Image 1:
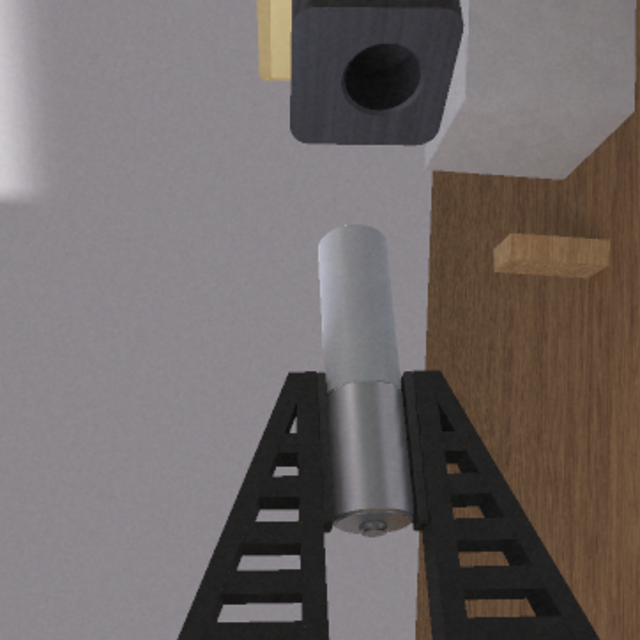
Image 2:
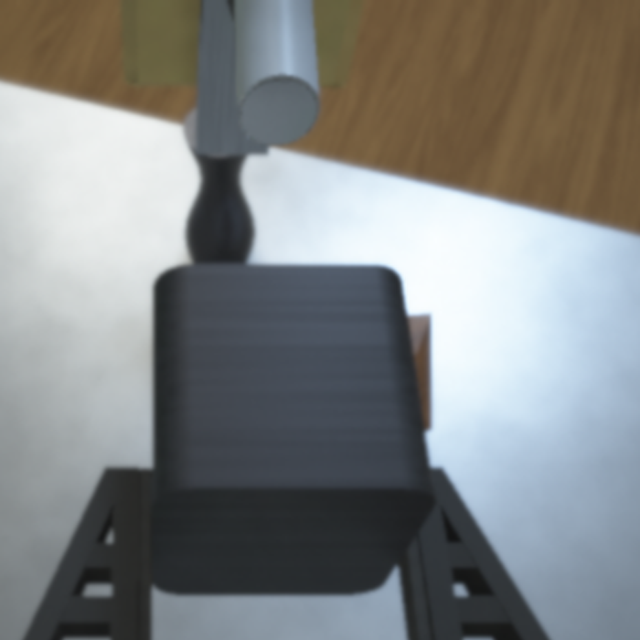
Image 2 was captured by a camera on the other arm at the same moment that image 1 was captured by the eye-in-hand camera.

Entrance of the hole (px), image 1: (382, 81)
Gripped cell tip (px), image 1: (352, 245)
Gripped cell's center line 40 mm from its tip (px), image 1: (371, 493)
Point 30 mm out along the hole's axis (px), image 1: (392, 216)
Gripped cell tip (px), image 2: (278, 113)
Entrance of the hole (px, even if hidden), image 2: (261, 355)
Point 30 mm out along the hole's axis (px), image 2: (249, 167)
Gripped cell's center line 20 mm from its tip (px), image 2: (273, 14)
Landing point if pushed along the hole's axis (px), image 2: (295, 324)
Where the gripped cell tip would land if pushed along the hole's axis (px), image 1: (346, 96)
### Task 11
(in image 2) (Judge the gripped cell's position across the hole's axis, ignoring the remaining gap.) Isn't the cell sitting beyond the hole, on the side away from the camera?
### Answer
No
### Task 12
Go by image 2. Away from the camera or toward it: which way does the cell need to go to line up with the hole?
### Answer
away
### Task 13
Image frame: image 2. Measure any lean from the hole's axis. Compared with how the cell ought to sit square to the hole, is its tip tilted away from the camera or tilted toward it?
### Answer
Toward it
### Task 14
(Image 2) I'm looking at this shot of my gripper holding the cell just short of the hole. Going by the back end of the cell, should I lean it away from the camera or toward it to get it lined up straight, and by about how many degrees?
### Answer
Toward the camera, 2°
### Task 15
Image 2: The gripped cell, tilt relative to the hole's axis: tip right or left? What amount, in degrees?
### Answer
Left, 1°
